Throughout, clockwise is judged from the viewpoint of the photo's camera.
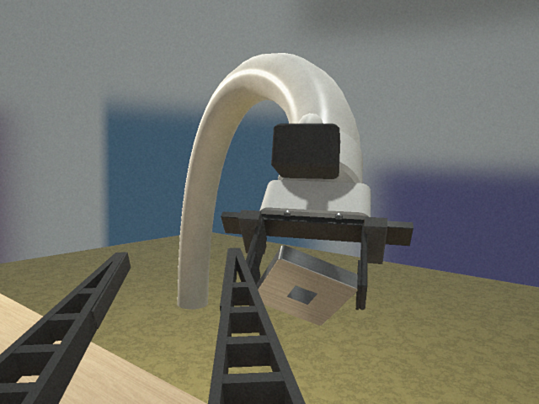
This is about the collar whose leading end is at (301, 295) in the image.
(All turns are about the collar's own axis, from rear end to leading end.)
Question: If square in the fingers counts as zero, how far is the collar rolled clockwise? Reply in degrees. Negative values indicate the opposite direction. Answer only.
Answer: 27

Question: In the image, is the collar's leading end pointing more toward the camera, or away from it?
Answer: toward
